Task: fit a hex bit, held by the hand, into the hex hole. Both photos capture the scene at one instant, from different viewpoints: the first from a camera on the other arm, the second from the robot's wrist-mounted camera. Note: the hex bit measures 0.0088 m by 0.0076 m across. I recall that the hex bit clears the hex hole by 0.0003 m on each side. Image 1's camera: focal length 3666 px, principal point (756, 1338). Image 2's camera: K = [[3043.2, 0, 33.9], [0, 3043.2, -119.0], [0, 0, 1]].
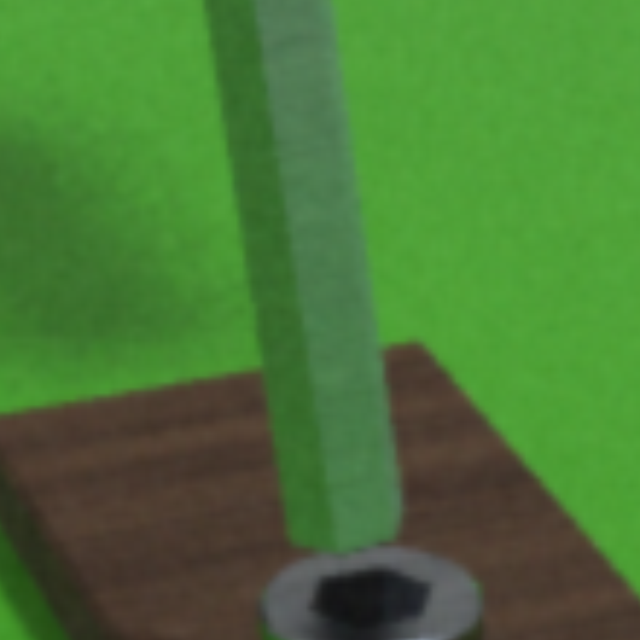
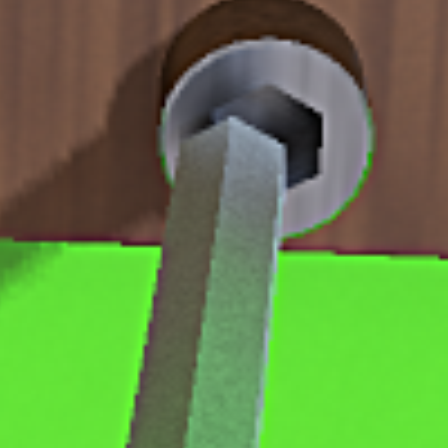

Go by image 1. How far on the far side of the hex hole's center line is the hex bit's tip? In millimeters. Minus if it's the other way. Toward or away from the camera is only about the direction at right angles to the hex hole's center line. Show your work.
Image 1: tip at (347, 533), hex hole at (370, 597)
Image 2: tip at (232, 167), hex hole at (266, 142)
Let g be the gap along the axis, d the offset away from image 1's camera, and s the offset to the right in image 1
s ≈ -1.4 mm
In image 1 it looks 4.6 mm out along the axis: 0.88 g + 0.48 d = 4.6
In image 2 it looks -2.7 mm across the axis (right is positive): -0.9 d + 0.43 s = -2.7
Solving: g = 4.0 mm, d = 2.3 mm
So: 2.3

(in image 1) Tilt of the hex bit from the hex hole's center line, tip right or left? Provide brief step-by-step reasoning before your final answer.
Tip at (347, 533)
30 mm back along its center line: (286, 120)
If it were straight, that would be at (322, 126)
The difference has a component of 36.4 px left
At about 15.04 px/mm, that's 36.4 / 15.04 = 2.4 mm
Its back end leans asin(2.4 / 30) = 5° that way, so its tip points right
So: Right

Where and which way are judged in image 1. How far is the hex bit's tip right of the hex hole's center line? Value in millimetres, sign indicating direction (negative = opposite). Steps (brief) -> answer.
Tip at (347, 533), hex hole at (370, 597)
Gap along the axis ≈ 4.0 mm
Pushed straight in, it lands at (351, 582)
Its miss has a component of 18.8 px left
Scale that way ≈ 13.86 px/mm
Offset = 18.8 / 13.86 = 1.4 mm
So: -1.4

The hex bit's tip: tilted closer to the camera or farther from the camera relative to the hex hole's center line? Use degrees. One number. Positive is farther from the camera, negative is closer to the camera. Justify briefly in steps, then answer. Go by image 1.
If it were straight, the hex bit would be seen about 62° from end-on
It's seen about 65° from end-on
Its back end leans 65 - 62 = 3° farther from the camera, so its tip points closer to the camera
So: -3
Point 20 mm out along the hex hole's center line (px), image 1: (355, 337)
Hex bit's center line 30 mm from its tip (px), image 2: (206, 361)
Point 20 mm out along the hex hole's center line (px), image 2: (275, 246)
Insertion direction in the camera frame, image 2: [0.04, -0.28, 0.96]
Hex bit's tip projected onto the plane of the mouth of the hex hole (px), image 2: (231, 148)
